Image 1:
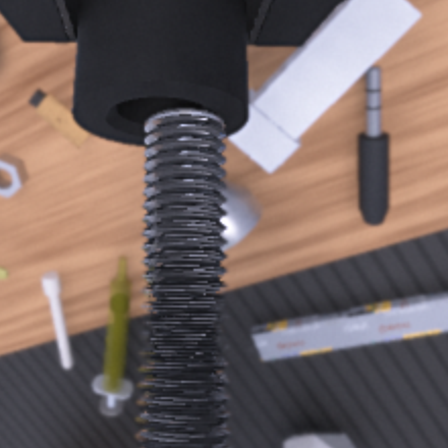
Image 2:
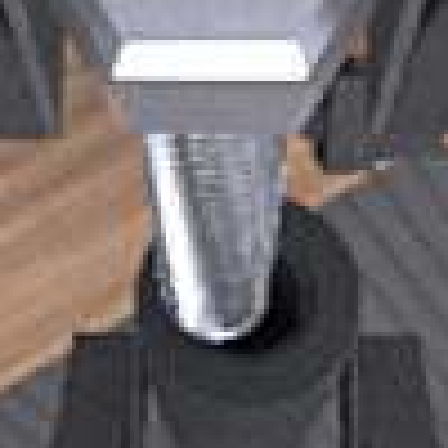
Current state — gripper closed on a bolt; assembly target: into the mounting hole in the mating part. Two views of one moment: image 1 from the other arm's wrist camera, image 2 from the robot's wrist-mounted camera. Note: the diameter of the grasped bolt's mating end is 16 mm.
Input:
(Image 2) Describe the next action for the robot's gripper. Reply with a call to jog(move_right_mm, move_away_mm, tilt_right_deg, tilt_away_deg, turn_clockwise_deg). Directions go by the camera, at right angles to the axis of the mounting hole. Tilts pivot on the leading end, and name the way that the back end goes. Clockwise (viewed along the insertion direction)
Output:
jog(4.9, -0.7, 0, 0, 0)
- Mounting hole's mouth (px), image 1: (160, 119)
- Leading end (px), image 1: (185, 122)
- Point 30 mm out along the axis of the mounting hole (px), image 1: (156, 277)
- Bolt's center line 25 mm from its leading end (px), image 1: (184, 251)
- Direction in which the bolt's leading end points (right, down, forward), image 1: [0.03, -0.95, 0.30]
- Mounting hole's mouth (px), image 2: (247, 296)
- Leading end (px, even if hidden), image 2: (215, 290)
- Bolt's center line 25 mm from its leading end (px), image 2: (214, 227)
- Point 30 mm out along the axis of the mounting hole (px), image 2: (253, 219)
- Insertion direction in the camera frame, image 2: [0.02, 0.20, 0.98]
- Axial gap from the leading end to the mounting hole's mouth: 0.1 mm
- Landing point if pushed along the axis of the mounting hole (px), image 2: (215, 290)
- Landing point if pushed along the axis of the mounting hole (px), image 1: (185, 121)
